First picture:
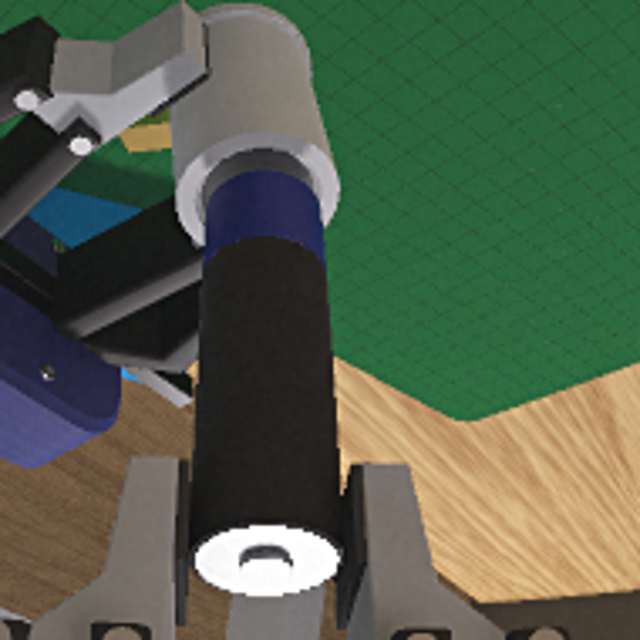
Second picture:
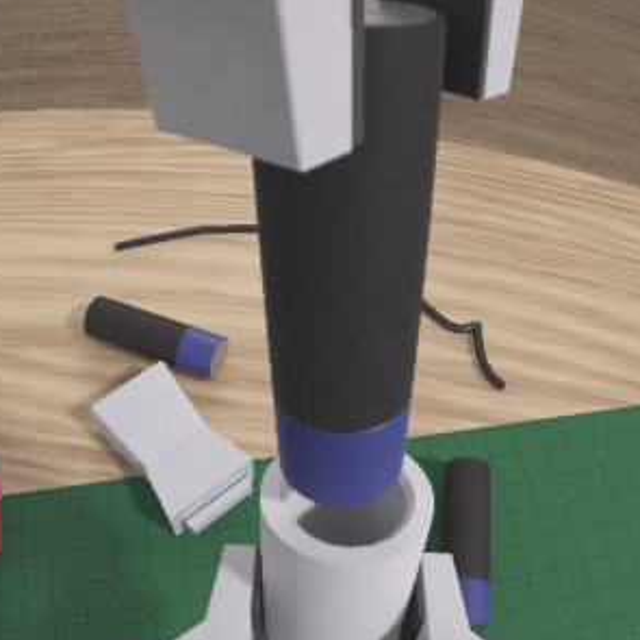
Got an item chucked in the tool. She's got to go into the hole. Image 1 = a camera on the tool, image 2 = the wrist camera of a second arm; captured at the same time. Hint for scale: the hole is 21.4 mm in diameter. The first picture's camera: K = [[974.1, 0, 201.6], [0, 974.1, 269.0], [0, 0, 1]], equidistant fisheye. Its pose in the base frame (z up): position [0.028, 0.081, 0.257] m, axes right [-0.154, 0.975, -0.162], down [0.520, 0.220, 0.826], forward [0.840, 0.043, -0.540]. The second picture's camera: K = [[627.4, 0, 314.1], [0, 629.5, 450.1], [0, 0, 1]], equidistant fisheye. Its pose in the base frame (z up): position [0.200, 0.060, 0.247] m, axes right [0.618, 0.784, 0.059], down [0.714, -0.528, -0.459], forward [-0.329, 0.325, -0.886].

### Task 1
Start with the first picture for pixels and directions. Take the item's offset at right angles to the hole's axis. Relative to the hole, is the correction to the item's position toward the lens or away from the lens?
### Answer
Away from the lens
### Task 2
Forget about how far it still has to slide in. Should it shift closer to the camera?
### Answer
No
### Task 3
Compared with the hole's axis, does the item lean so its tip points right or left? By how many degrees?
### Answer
right, 6.0°
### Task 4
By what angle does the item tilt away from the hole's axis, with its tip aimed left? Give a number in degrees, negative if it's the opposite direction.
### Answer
-6.0
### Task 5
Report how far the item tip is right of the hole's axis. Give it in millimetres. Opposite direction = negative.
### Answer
0
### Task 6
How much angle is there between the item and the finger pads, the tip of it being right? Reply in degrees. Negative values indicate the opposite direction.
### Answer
0.0
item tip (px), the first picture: (263, 214)
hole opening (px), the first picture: (258, 198)
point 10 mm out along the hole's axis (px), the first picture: (264, 233)
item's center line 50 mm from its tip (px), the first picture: (266, 441)
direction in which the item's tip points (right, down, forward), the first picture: [0.04, -0.69, 0.72]
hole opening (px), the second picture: (347, 493)
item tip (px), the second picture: (341, 458)
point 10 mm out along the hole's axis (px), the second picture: (352, 452)
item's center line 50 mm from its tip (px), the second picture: (343, 176)
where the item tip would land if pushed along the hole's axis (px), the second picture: (338, 487)
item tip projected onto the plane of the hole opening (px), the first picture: (258, 189)
